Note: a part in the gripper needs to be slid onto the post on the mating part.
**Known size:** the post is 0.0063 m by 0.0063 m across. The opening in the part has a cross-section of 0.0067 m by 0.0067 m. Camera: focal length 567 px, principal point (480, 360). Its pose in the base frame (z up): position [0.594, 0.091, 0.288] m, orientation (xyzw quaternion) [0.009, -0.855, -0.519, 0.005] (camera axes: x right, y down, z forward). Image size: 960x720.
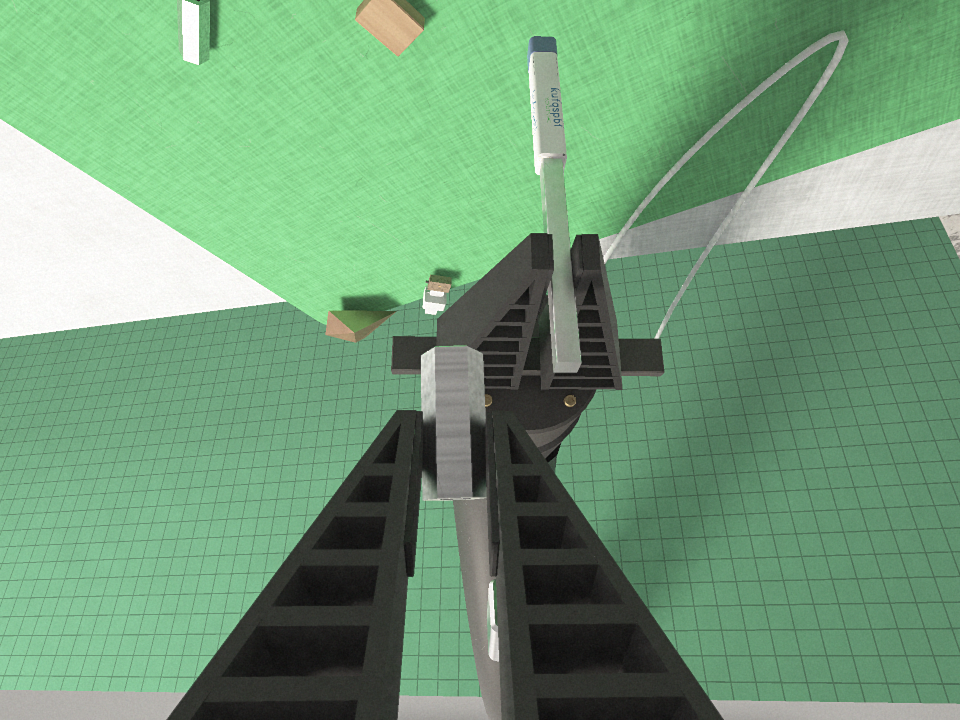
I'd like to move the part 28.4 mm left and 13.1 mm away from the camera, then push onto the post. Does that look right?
Not yet. That move goes the wrong way. Swing the part's tail end 10 degrees toward the camera, pivoting on its leading end. Move the part 28.4 mm right and 13.1 mm away from the camera. Then push it straight on.
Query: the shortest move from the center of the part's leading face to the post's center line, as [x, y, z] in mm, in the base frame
[-29.4, 10.6, -0.6]
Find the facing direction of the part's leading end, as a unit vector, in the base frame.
[0.04, -0.20, -0.98]
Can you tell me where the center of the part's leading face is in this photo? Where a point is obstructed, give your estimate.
(451, 353)
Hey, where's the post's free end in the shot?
(567, 367)
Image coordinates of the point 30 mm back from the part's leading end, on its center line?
(455, 481)
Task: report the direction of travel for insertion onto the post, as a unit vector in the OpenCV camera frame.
[-0.01, -0.90, 0.43]
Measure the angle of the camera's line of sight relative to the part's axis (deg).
73 degrees
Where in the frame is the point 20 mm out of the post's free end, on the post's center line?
(573, 442)
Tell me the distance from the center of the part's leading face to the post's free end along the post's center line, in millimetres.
1.3 mm
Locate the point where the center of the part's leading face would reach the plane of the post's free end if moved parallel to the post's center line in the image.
(451, 348)
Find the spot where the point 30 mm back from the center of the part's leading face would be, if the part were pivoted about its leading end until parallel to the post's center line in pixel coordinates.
(449, 478)
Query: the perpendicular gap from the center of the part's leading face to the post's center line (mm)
31.3 mm
